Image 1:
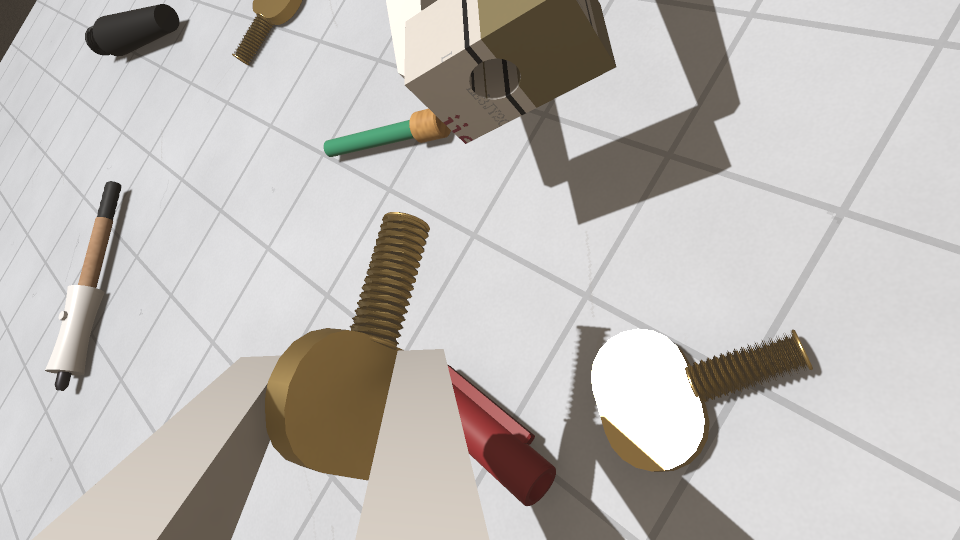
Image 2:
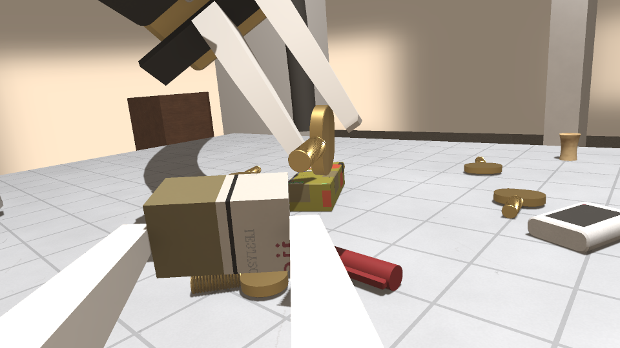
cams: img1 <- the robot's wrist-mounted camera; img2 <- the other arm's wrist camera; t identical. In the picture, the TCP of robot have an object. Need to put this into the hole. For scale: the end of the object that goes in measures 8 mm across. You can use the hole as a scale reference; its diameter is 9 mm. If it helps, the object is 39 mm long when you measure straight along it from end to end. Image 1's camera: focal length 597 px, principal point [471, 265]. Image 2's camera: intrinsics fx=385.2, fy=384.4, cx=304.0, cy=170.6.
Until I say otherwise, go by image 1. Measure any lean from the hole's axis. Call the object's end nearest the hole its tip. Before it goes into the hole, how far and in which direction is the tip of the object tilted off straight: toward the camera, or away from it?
13° toward the camera

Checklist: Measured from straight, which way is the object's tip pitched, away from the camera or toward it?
The tip is pitched 13° toward the camera.

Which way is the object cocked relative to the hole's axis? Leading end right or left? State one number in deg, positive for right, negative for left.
16

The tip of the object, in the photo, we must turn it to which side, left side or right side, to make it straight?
left

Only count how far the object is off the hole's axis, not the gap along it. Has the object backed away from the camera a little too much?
Yes
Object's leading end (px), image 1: [407, 221]
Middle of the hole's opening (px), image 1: [495, 79]
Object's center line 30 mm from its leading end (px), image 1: [353, 407]
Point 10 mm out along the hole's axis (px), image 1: [499, 121]
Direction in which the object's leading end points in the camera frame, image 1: [0.23, -0.93, 0.30]
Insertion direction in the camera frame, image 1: [-0.05, -0.85, 0.52]
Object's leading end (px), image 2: [298, 161]
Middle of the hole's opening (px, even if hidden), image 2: [239, 204]
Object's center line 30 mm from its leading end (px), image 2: [323, 140]
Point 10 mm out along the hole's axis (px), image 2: [243, 189]
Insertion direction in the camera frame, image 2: [0.05, 0.34, -0.94]
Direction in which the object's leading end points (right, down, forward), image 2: [-0.31, 0.30, -0.90]
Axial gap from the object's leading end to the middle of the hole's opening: 24.4 mm
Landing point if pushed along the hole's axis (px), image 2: [302, 190]
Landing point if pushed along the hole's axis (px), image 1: [408, 112]

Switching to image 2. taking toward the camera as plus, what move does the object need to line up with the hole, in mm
-5.5 mm

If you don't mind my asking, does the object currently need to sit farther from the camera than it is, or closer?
farther
